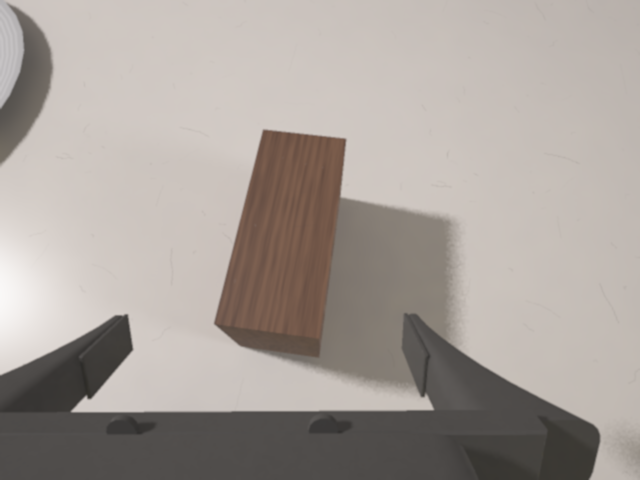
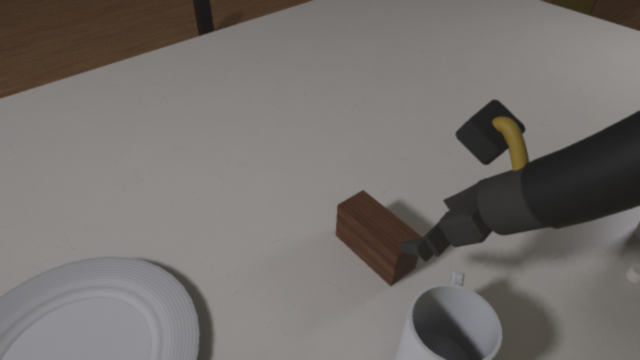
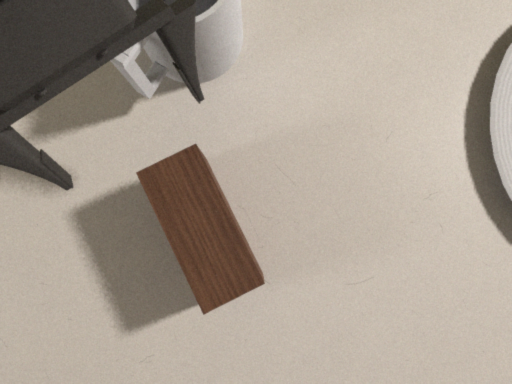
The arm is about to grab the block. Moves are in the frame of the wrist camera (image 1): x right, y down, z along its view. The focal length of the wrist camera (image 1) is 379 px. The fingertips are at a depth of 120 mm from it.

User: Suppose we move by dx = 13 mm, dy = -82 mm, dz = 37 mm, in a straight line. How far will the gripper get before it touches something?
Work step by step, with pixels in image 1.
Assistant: Path of the gripper's tip: (267, 331) to (310, 113)
Height above the table: 101 mm to 101 mm
Nothing is in the way.
Answer: All the way

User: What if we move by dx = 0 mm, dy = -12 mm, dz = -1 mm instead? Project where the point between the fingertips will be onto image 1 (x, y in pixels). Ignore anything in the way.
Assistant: (266, 294)

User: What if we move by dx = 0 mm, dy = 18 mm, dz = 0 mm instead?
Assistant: (267, 388)

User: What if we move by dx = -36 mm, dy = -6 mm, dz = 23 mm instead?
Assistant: (180, 300)

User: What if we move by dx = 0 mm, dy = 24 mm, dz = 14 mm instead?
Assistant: (272, 389)
